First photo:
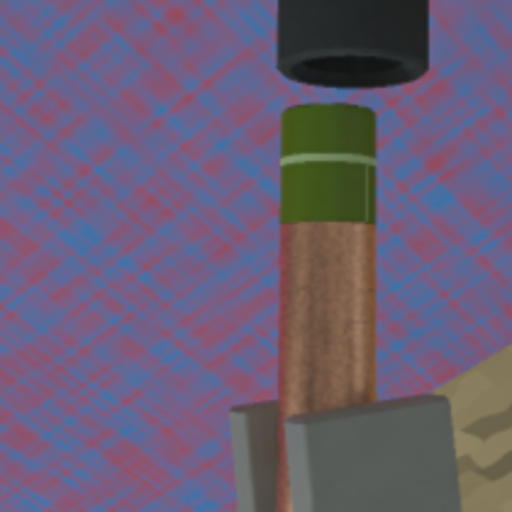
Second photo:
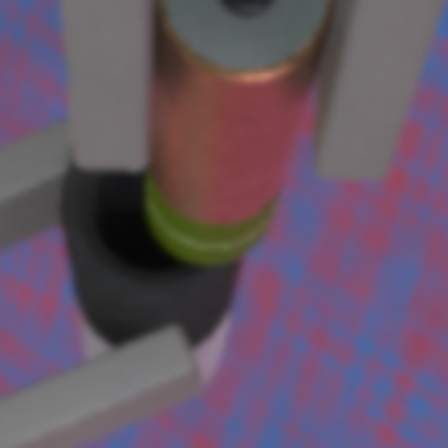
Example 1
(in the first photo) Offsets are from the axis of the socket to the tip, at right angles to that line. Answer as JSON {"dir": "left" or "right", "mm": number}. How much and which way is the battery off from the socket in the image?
{"dir": "left", "mm": 2.5}
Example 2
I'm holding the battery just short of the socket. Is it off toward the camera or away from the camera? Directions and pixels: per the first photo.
It's off away from the camera.
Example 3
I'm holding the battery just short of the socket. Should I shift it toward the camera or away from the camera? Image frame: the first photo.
I should shift it toward the camera.
